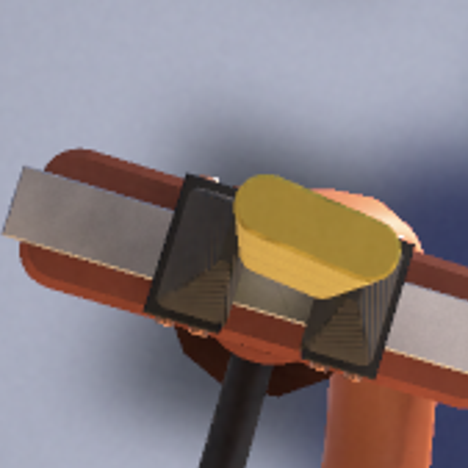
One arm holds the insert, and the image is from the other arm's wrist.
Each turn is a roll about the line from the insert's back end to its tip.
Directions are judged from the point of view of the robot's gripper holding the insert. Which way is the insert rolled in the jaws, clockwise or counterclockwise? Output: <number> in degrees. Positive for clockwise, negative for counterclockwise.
-6

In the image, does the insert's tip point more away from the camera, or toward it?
toward

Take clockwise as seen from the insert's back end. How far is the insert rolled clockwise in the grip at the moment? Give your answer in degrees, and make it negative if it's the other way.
-6
